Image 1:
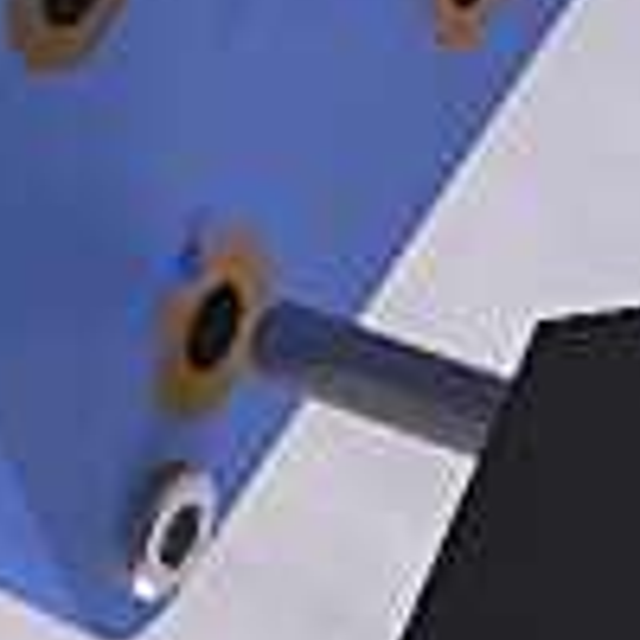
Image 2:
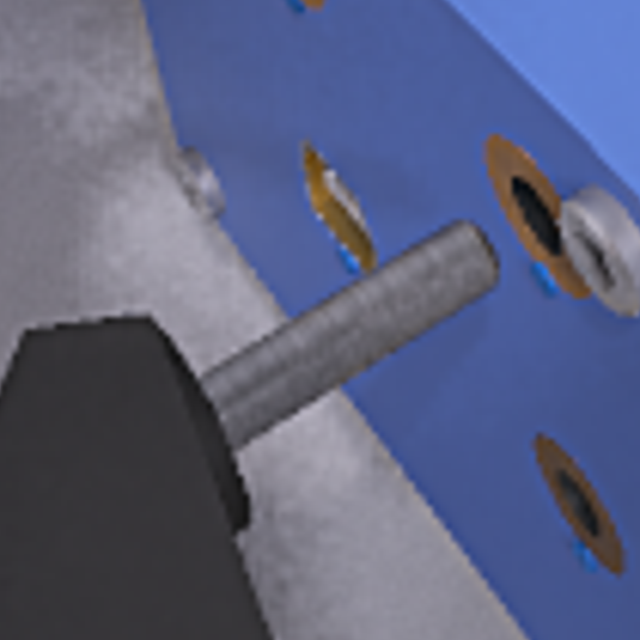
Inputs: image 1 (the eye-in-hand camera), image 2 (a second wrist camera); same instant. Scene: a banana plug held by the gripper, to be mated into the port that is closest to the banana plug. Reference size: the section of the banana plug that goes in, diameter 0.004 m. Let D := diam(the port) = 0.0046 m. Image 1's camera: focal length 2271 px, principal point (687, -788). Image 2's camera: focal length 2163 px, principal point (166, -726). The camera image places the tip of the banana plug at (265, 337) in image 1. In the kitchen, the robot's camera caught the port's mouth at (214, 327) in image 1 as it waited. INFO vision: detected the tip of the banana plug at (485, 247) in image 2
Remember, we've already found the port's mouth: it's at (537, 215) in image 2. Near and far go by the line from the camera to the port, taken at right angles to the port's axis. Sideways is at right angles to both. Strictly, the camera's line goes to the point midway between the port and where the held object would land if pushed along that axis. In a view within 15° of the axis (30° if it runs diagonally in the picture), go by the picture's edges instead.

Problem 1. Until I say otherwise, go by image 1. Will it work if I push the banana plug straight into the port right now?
Yes. It's lined up and straight, so push it straight in.

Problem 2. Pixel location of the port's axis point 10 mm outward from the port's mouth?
(362, 386)

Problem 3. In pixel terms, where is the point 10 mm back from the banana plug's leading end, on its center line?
(421, 392)

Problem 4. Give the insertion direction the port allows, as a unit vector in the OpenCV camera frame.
[-0.87, -0.07, 0.48]

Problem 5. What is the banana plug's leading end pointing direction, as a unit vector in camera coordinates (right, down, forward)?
[-0.89, -0.06, 0.46]

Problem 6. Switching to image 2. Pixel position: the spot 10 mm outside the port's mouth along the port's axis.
(389, 313)

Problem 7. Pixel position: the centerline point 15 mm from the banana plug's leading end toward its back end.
(251, 392)

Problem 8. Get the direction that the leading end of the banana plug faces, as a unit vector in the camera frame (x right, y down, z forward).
[0.87, -0.35, 0.35]

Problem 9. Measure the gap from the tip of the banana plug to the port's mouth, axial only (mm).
3.4 mm

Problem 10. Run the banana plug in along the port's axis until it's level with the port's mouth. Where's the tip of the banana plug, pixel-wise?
(534, 215)

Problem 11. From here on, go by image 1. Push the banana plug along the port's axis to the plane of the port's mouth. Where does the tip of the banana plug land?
(216, 317)

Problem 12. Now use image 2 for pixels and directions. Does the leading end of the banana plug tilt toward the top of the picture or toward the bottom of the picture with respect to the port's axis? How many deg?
down, 1°
